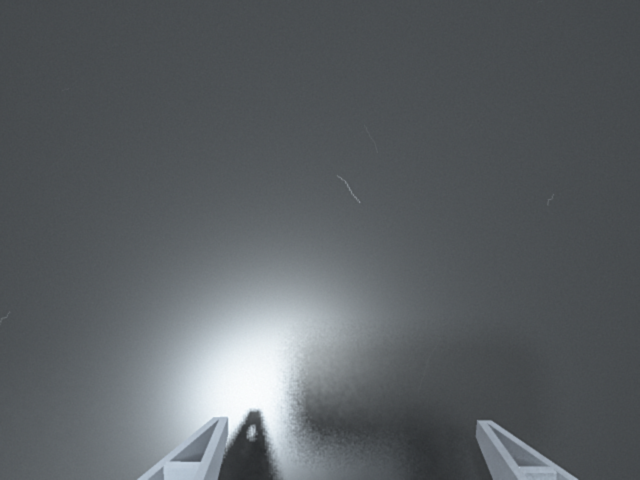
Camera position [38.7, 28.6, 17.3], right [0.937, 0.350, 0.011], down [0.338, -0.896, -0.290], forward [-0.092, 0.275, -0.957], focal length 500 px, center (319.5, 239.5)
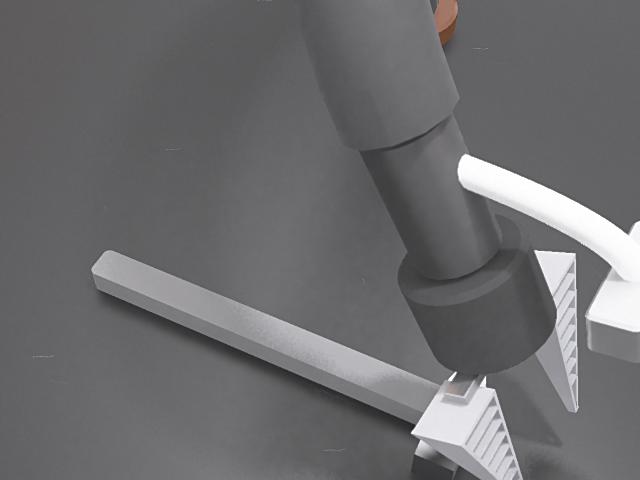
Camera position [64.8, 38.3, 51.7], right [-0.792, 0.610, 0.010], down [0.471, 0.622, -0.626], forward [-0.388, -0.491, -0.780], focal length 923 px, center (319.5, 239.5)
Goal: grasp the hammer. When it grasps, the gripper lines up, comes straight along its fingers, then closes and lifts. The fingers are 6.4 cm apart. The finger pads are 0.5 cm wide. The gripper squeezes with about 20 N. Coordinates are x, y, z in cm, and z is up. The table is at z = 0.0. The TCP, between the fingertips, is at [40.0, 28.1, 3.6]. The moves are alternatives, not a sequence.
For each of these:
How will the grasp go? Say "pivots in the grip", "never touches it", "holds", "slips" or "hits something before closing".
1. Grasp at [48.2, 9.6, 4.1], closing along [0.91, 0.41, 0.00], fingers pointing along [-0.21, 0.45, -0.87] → never touches it
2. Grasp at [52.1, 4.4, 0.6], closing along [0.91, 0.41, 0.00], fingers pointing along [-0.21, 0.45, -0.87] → pivots in the grip
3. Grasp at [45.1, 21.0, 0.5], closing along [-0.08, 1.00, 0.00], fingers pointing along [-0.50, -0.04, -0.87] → hits something before closing
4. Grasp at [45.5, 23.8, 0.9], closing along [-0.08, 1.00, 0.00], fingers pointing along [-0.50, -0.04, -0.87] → slips
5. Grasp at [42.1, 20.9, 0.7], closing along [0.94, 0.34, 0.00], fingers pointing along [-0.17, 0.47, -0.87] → holds
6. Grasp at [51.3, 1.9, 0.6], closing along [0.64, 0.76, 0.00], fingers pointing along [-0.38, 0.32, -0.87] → pivots in the grip
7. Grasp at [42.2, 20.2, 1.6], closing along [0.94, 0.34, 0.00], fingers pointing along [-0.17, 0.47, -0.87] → holds
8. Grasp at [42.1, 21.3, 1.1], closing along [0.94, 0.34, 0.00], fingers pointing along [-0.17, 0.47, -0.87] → holds
